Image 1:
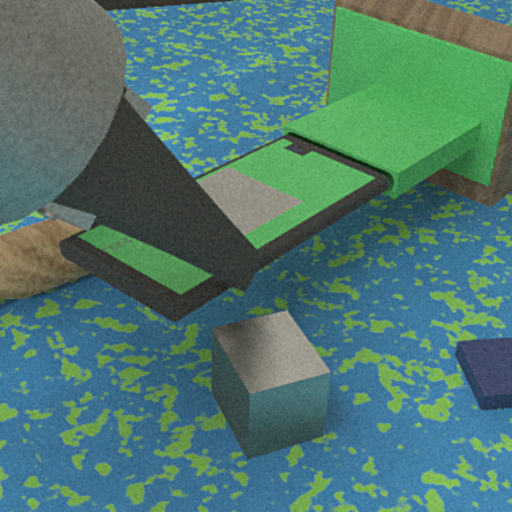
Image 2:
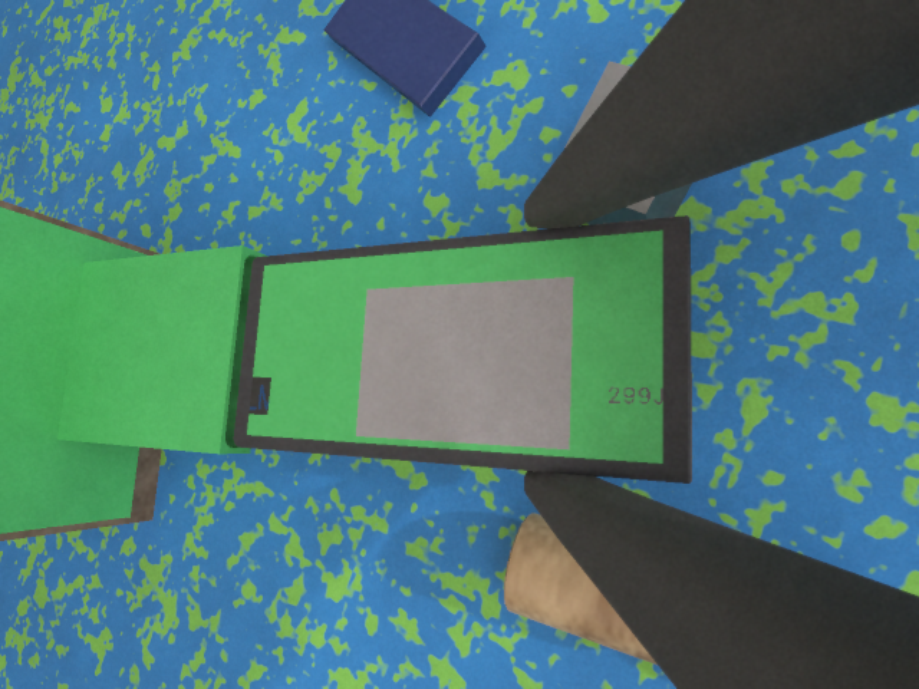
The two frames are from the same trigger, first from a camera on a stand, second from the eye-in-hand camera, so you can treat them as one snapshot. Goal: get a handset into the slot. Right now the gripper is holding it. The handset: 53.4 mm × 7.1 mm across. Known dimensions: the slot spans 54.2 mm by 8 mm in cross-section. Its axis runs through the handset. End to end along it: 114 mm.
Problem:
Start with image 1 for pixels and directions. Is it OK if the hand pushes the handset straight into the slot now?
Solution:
Yes. It's lined up and straight, so guide it straight in.
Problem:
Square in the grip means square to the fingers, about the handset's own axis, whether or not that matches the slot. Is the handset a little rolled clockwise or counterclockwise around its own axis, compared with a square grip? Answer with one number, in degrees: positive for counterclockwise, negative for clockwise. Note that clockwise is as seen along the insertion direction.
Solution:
-9
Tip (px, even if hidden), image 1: [334, 161]
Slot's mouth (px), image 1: [337, 160]
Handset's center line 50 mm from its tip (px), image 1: [252, 206]
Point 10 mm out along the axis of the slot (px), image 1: [323, 168]
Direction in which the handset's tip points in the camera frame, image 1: [0.58, -0.42, 0.69]
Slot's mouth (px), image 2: [246, 350]
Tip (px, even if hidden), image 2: [251, 350]
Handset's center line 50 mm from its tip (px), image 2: [408, 348]
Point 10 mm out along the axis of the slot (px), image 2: [274, 349]
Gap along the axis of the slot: 2.1 mm
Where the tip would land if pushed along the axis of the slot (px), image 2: [245, 350]
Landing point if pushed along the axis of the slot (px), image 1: [337, 160]
